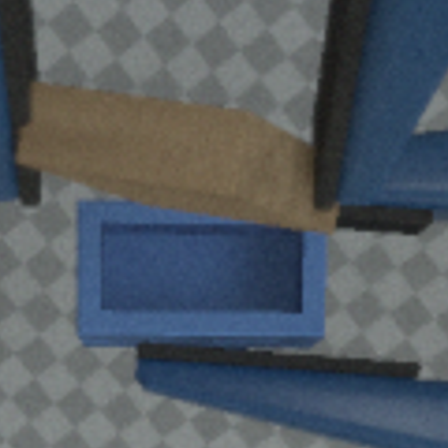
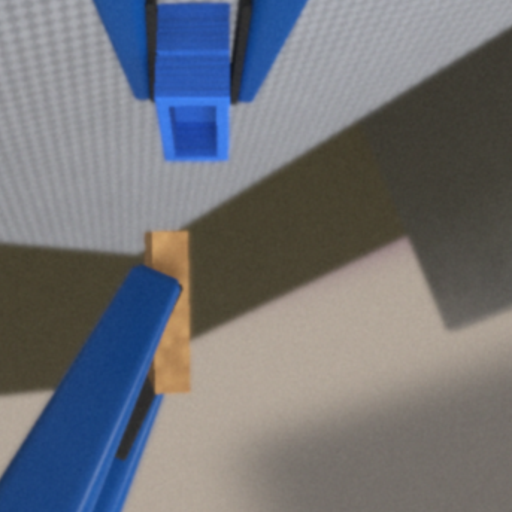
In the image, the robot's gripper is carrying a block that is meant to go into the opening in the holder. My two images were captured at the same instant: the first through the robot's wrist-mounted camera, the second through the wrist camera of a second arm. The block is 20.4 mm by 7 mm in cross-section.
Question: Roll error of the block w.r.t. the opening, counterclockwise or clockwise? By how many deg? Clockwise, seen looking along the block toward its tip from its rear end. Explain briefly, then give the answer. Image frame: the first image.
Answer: Across its tip, its midline runs from (238, 220) to (250, 150)
Matched to the opening, that would run from (244, 220) to (244, 150)
So it's rolled about 10° clockwise
So: clockwise, 10°
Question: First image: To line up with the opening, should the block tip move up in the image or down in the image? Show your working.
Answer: Tip at (244, 185), opening at (201, 268)
Gap along the axis ≈ 24.6 mm
Pushed straight in, it lands at (233, 219)
Its miss has a component of 49.1 px up in the image
Scale that way ≈ 8.81 px/mm
Offset = 49.1 / 8.81 = 5.6 mm
So: down
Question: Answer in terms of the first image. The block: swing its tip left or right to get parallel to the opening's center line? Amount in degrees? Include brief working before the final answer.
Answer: Tip at (244, 185)
30 mm back along its center line: (138, 140)
If it were straight, that would be at (262, 130)
The difference has a component of 123.2 px left
At about 11.61 px/mm, that's 123.2 / 11.61 = 10.6 mm
Its rear end leans asin(10.6 / 30) = 21° that way, so its tip points right
So: left, 21°
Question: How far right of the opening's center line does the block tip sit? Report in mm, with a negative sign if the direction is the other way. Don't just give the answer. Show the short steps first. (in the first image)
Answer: Tip at (244, 185), opening at (201, 268)
Gap along the axis ≈ 24.6 mm
Pushed straight in, it lands at (233, 219)
Its miss has a component of 32.0 px right
Scale that way ≈ 8.68 px/mm
Offset = 32.0 / 8.68 = 3.7 mm
So: 3.7
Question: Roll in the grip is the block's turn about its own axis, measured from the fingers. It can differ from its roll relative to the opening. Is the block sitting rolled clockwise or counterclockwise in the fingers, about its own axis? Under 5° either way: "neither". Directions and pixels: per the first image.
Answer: clockwise
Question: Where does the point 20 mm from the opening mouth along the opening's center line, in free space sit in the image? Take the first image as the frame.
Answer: (206, 246)
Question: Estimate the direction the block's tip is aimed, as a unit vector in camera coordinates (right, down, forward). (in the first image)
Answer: [0.34, -0.10, 0.94]
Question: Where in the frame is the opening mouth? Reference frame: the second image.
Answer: (194, 133)
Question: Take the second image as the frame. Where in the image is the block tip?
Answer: (164, 231)
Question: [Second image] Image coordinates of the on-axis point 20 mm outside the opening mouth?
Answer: (192, 217)
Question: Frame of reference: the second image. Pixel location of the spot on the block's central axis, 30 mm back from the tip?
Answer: (167, 372)
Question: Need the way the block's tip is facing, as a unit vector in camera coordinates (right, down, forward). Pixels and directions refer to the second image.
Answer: [-0.02, -1.00, -0.08]
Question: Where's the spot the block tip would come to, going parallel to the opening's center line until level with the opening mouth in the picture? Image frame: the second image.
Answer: (168, 125)
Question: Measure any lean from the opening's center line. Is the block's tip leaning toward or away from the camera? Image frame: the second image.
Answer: It's leaning toward the camera.
